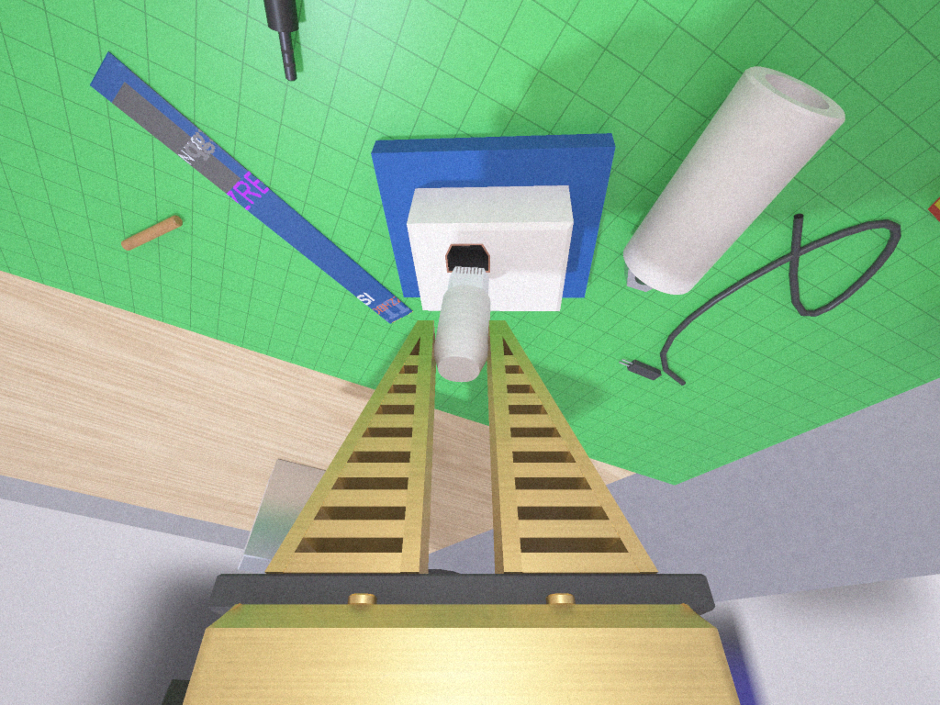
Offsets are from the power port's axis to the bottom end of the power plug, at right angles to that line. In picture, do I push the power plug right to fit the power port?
No
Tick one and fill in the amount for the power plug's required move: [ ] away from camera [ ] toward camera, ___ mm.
Toward camera, 4.3 mm
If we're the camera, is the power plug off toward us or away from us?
away from us
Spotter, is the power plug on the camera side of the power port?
No
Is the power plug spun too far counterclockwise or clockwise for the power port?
Clockwise
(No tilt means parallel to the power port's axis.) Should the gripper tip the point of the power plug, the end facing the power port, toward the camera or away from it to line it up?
Toward the camera
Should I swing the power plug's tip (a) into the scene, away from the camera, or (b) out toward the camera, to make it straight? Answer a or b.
b
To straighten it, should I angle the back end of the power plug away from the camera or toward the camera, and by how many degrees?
Away from the camera, 6 degrees
